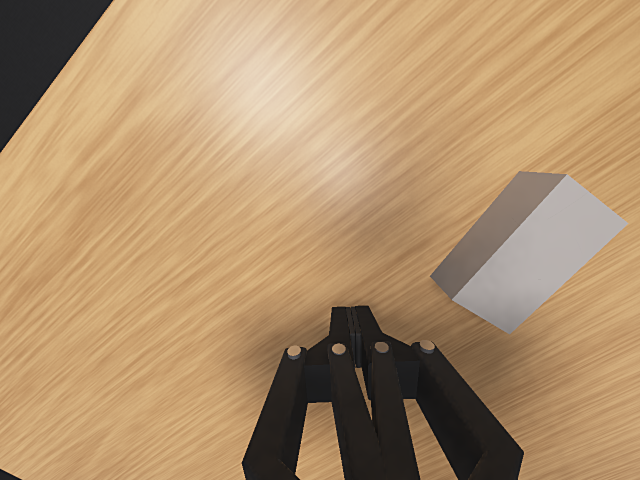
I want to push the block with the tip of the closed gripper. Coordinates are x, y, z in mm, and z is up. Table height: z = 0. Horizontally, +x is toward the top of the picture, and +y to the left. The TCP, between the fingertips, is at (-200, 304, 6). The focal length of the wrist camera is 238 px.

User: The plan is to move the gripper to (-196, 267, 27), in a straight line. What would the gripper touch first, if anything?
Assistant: Nothing

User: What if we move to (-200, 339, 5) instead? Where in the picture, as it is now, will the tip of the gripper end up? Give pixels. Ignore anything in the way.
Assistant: (273, 320)

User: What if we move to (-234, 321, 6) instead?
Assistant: (313, 377)
